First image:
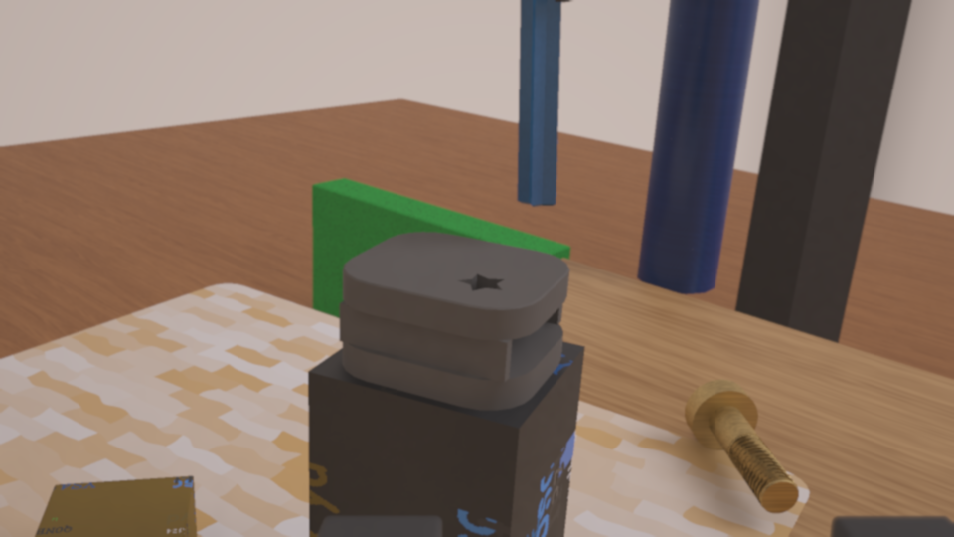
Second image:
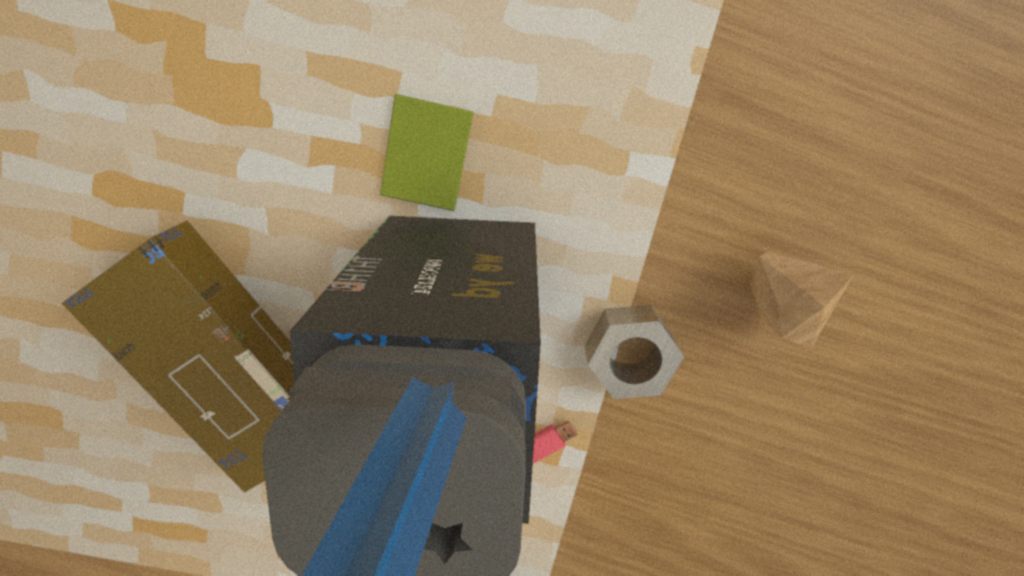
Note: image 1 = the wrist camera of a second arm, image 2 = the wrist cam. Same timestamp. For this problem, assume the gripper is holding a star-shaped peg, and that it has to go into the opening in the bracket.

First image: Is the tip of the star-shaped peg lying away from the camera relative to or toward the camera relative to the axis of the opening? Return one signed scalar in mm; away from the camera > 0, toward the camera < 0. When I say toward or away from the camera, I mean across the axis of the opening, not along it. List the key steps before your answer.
The first image: tip at [538, 203], opening at [482, 283]
The second image: tip at [434, 403], opening at [444, 541]
Let g be the gap along the axis, d the offset away from the first image's camera, and s the offset to the right in the first image
s ≈ 12.7 mm
In the first image it looks 22.7 mm out along the axis: 0.93 g + 0.35 d - 0.01 s = 22.7
In the second image it looks -20.6 mm out along the axis: 0.69 g - 0.64 d - 0.33 s = -20.6
Solving: g = 10.6 mm, d = 37.1 mm
Final answer: 37.1
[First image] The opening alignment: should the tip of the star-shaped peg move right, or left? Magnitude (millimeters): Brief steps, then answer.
Tip at [538, 203], opening at [482, 283]
Gap along the axis ≈ 10.5 mm
Pushed straight in, it lands at [535, 240]
Its miss has a component of 49.1 px right
Scale that way ≈ 3.86 px/mm
Offset = 49.1 / 3.86 = 12.7 mm
Final answer: Left, 12.7 mm
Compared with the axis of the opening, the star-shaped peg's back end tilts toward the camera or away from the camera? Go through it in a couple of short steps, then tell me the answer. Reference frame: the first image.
If it were straight, the star-shaped peg would be seen about 75° from end-on
It's seen about 78° from end-on
Its back end leans 78 - 75 = 3° away from the camera, so its tip points toward the camera
Final answer: Away
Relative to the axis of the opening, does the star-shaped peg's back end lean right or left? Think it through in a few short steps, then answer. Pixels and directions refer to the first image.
Tip at [538, 203]
50 mm back along its center line: [542, 14]
If it were straight, that would be at [554, 14]
The difference has a component of 11.4 px left
At about 3.9 px/mm, that's 11.4 / 3.9 = 2.9 mm
Its back end leans asin(2.9 / 50) = 3° that way, so its tip points right
Final answer: Left
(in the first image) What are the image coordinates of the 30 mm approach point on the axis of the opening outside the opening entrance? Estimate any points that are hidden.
[490, 160]
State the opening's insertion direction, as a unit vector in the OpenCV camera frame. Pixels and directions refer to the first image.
[-0.06, 0.94, 0.34]
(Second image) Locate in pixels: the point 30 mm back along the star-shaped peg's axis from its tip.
[379, 525]
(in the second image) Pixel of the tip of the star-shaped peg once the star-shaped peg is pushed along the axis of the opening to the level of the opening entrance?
[442, 372]
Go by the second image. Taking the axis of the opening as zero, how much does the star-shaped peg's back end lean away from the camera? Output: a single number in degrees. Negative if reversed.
-1
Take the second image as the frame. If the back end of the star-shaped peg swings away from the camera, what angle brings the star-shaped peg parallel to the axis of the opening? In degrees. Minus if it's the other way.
1
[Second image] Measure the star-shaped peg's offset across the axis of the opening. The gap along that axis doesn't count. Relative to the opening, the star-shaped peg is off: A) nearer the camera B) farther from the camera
A
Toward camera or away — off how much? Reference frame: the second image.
38.1 mm toward the camera.
